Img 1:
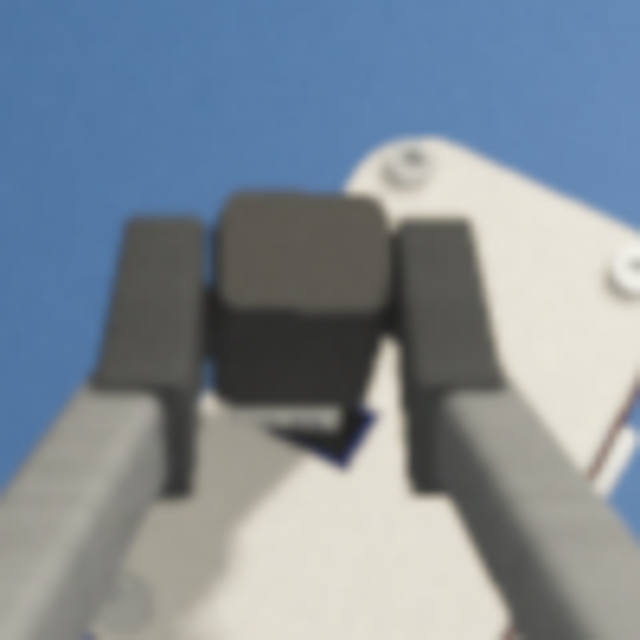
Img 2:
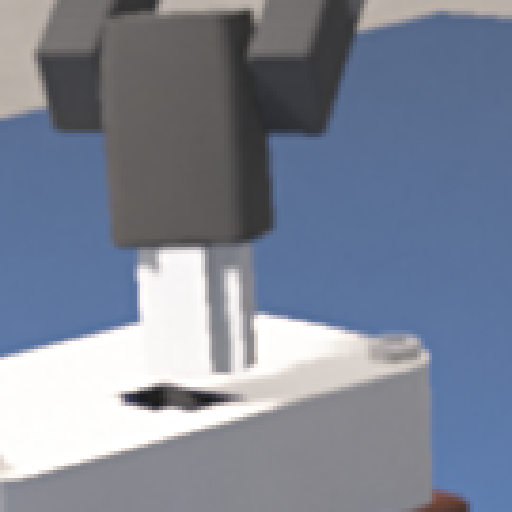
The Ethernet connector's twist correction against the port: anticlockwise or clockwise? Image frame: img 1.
The twist correction is clockwise.
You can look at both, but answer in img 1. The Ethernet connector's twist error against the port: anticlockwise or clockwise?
The twist error is anticlockwise.
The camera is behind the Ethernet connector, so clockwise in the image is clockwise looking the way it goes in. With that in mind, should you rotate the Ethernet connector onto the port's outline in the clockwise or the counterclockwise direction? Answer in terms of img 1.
Rotate it in the clockwise direction.
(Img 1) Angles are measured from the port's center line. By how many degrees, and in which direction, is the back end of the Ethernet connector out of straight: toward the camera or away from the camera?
5°, toward the camera
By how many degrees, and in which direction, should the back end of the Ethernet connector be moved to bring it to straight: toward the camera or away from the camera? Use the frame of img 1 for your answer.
5°, away from the camera
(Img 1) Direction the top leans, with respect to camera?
Toward the camera.
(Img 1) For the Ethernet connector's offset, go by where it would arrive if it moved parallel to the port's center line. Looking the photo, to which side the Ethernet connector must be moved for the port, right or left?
Right
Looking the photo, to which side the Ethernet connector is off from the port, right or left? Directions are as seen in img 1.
Left
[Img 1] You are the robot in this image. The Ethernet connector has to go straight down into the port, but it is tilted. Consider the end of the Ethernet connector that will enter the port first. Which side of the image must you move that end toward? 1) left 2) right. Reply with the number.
2
